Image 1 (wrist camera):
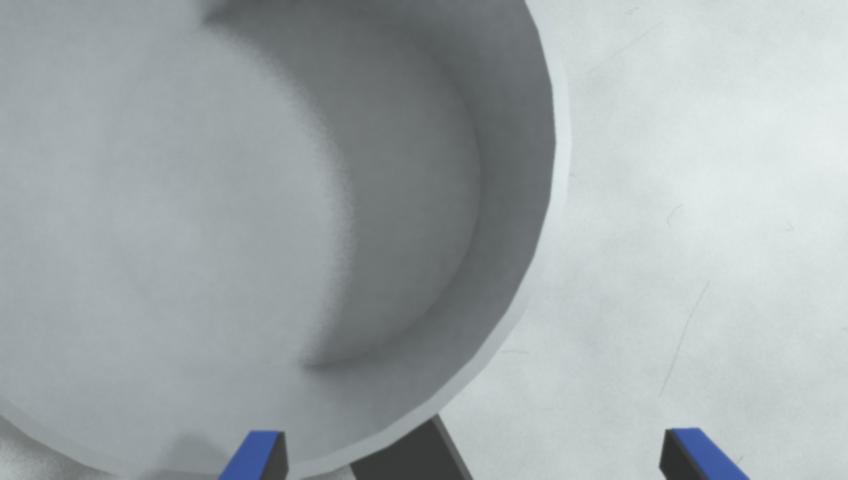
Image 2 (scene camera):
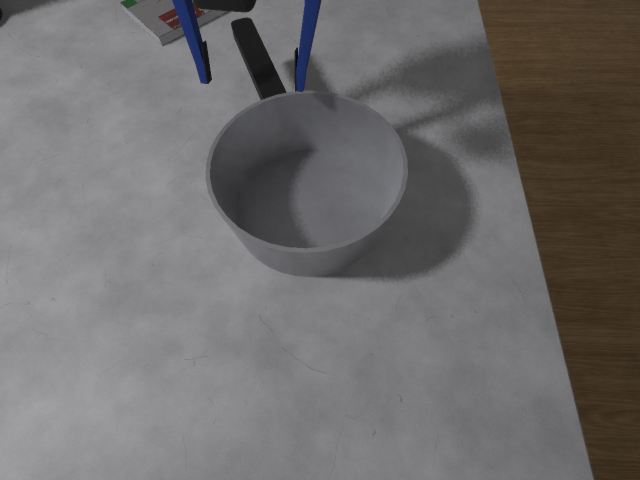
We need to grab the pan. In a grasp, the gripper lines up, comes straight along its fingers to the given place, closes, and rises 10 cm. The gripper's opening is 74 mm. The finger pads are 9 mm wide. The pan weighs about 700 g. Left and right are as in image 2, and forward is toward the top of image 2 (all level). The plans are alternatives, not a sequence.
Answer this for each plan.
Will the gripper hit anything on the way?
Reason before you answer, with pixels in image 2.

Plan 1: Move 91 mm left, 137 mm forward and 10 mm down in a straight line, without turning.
Path of the gripper's tip: (252, 85) to (176, 0)
Height above the table: 78 mm to 69 mm
Nothing is in the way.
Answer: No

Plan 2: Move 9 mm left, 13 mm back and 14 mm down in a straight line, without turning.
Path of the gripper's tip: (252, 85) to (243, 108)
Height above the table: 78 mm to 65 mm
Nothing is in the way.
Answer: No
